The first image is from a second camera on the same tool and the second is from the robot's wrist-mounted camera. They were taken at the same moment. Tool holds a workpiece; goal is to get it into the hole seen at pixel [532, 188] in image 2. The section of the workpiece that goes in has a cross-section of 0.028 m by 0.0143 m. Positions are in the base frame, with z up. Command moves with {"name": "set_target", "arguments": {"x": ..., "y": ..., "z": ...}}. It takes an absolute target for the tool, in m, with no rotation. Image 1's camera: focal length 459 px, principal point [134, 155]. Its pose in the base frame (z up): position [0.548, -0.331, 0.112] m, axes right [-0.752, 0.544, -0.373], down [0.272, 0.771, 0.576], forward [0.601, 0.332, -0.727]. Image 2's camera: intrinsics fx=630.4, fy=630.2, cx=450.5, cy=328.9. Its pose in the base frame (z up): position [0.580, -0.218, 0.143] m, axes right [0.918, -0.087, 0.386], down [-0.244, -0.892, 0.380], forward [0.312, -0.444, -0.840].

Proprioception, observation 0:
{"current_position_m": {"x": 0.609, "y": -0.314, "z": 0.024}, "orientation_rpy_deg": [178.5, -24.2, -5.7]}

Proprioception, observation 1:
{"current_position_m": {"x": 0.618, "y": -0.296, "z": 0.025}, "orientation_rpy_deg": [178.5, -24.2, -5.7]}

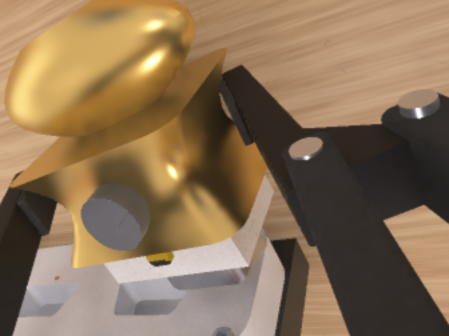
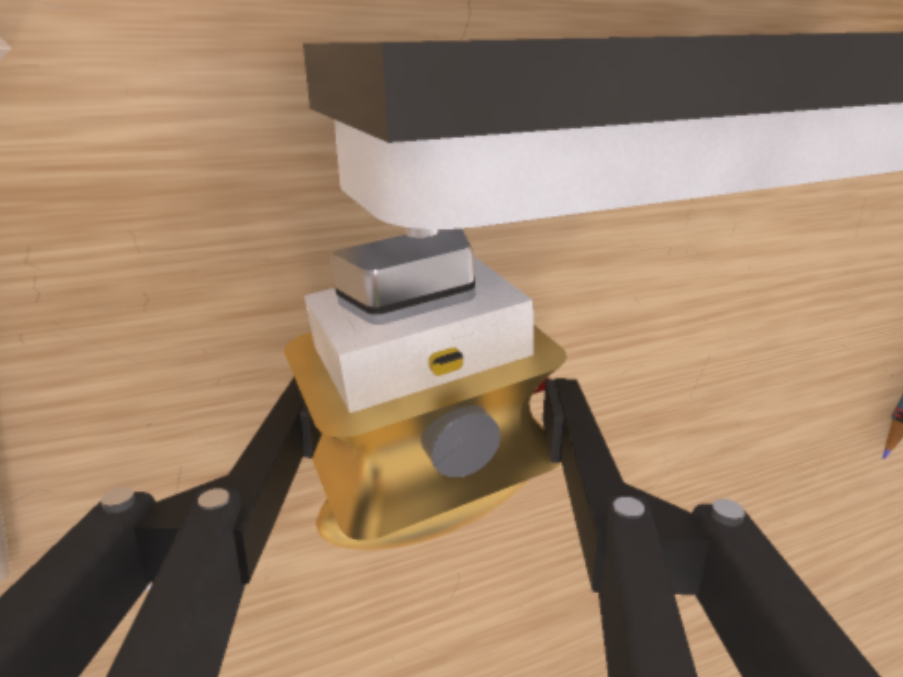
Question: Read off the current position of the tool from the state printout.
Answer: {"x": 0.618, "y": -0.296, "z": 0.025}

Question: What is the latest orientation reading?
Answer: [178.5, -24.2, -5.7]
